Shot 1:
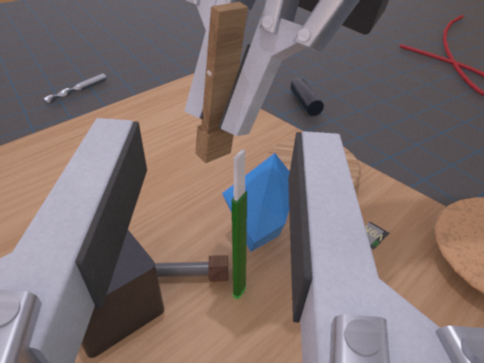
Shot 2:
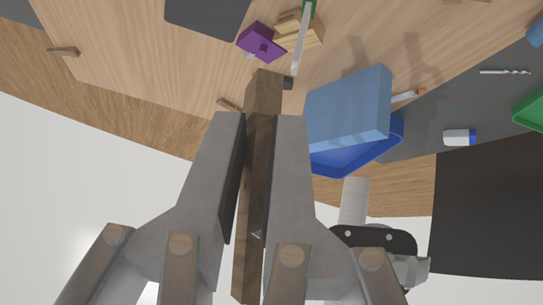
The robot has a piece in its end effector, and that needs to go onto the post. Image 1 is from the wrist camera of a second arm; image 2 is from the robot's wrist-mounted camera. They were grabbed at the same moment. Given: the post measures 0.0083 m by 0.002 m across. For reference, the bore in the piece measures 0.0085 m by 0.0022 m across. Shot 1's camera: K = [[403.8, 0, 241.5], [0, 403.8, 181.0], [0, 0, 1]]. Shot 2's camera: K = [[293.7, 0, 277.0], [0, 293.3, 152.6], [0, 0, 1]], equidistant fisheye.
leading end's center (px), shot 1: (213, 153)
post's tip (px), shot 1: (239, 154)
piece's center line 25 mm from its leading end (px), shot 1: (218, 108)
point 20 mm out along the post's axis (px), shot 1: (239, 117)
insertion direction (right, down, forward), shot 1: [0.00, 0.76, 0.64]
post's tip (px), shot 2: (294, 68)
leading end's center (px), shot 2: (263, 81)
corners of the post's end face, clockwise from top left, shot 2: (291, 60), (298, 61), (296, 76), (290, 75)
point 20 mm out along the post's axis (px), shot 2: (280, 126)
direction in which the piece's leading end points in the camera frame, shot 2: [0.07, -0.95, 0.31]
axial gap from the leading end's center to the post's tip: 2.0 mm
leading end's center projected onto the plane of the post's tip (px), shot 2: (265, 76)
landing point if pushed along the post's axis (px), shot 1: (213, 156)
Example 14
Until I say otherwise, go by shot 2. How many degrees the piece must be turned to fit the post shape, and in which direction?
21.1° counterclockwise
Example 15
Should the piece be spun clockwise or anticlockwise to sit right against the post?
anticlockwise
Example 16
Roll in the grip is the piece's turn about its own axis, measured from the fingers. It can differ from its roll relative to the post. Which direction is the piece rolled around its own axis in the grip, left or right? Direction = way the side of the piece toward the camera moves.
right
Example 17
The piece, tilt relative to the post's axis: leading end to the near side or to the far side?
far side
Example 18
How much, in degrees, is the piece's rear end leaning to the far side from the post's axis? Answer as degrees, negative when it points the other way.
-1.7
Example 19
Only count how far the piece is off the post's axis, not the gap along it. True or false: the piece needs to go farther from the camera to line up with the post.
False
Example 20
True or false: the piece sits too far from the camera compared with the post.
True
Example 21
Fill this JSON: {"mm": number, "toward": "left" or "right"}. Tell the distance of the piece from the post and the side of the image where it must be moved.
{"mm": 8.4, "toward": "right"}
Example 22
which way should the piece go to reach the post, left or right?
right
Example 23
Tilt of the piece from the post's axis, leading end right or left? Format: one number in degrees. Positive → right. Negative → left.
-8.2
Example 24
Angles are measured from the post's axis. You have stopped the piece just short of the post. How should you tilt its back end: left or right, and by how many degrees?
Left, 8.2°
